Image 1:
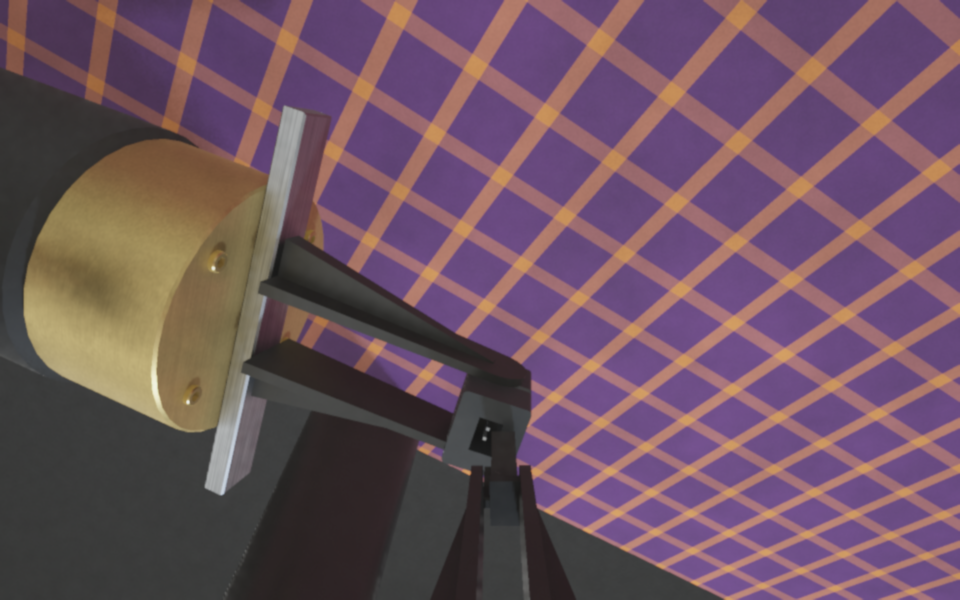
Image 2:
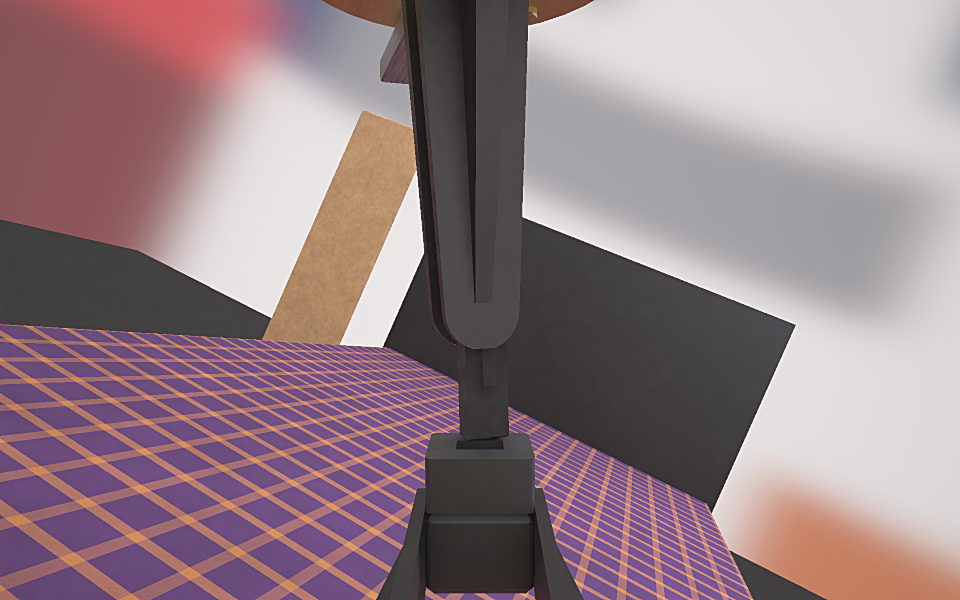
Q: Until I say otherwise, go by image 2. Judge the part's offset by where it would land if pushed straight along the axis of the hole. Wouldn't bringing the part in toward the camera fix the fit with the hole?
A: Yes

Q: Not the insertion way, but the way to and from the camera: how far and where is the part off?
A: 4.4 mm too far from the camera

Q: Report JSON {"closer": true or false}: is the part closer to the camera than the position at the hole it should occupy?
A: {"closer": false}

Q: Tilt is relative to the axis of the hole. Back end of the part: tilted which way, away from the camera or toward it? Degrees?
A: Away from the camera, 3°

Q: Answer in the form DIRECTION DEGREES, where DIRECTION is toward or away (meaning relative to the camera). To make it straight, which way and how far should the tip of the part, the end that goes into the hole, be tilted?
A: away 3

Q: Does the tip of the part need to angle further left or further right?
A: Further left

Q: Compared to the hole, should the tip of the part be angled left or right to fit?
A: Left.

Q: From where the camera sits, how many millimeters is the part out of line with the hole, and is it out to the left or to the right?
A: 0.8 mm, to the right

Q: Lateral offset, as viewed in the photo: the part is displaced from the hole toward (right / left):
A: Right
